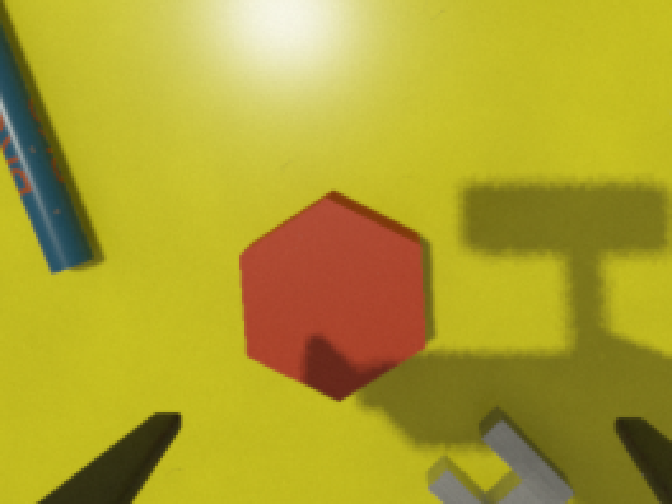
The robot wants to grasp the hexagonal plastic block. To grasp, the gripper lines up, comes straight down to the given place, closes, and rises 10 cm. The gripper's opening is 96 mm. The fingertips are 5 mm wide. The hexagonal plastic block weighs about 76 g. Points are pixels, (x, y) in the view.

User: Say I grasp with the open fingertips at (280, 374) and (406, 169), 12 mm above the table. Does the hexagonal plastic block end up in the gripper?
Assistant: Yes.
